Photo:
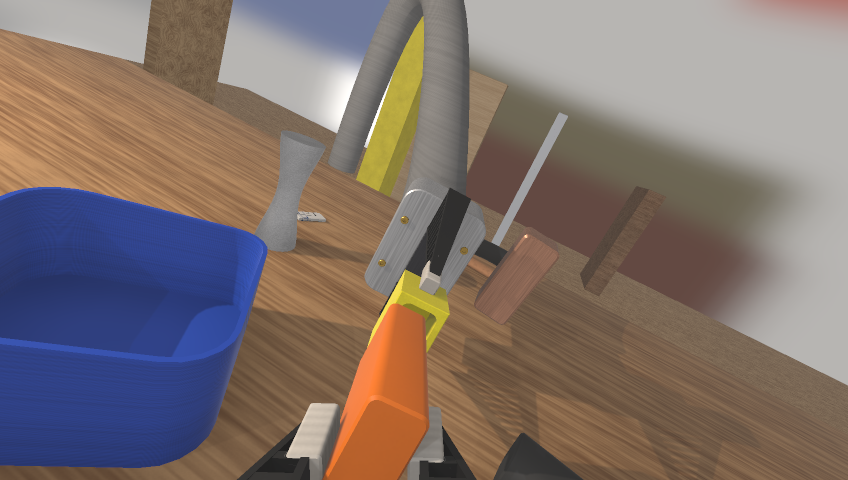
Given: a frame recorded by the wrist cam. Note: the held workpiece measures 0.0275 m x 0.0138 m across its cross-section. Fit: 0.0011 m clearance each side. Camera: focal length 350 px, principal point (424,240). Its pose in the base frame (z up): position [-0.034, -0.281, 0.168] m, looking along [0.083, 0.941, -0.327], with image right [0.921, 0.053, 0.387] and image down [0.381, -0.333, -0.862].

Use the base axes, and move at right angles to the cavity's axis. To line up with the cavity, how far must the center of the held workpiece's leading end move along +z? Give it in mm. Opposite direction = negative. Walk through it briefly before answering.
Move right ≈ 4.8 mm, along [0.97, 0.03, 0.25]
Move to the far side ≈ 8.7 mm, along [0.25, -0.12, -0.96]
z: 4.8 × 0.25 + 8.7 × -0.96 = -7.2 mm
Answer: -7.2
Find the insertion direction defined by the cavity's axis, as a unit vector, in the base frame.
[0.00, 0.99, -0.13]
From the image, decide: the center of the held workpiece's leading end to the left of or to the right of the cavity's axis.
Left
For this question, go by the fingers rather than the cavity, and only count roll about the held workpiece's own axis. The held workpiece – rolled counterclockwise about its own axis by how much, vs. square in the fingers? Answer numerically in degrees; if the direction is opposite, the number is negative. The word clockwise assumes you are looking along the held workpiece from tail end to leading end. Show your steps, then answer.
Across its leading end, its midline runs from (376,334) to (408,349)
Square in the fingers, that would run from (374,341) to (410,342)
So it's rolled about 26° clockwise
Answer: -26
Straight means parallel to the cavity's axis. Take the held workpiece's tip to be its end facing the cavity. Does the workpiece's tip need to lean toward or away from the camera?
It needs to lean toward the camera.
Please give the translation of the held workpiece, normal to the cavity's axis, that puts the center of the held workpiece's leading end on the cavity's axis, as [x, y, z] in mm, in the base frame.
[6.8, -0.9, -7.2]
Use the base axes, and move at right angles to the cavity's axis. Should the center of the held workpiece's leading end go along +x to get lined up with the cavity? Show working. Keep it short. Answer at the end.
Move right ≈ 4.8 mm, along [0.97, 0.03, 0.25]
Move to the far side ≈ 8.7 mm, along [0.25, -0.12, -0.96]
x: 4.8 × 0.97 + 8.7 × 0.25 = 6.8 mm
Answer: Yes
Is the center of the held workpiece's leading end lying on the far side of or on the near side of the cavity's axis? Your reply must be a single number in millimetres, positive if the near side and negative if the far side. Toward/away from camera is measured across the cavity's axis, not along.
8.7
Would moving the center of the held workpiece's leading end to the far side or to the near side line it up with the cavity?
Far side
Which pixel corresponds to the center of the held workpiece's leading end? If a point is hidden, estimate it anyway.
(392,342)
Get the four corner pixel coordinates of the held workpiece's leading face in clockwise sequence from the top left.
(393,302), (425,318), (391,380), (359,365)
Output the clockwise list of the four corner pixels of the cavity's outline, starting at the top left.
(404,300), (439,317), (406,374), (372,359)
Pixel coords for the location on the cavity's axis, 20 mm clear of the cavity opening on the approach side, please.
(402,366)
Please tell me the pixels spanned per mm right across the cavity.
2.4
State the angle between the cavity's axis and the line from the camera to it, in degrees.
29°
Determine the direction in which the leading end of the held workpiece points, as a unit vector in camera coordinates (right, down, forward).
[-0.01, -0.16, 0.99]
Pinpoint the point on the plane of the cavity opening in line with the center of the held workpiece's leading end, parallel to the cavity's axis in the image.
(396,317)
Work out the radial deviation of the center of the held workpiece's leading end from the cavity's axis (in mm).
9.9 mm
